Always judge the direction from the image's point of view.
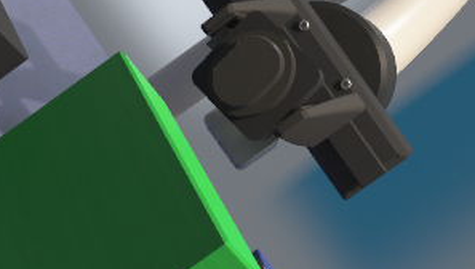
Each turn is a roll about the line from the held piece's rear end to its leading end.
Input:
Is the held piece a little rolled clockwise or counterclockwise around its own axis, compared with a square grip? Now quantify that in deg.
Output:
counterclockwise, 9°

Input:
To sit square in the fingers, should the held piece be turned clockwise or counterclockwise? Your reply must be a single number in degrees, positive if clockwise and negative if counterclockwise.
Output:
9
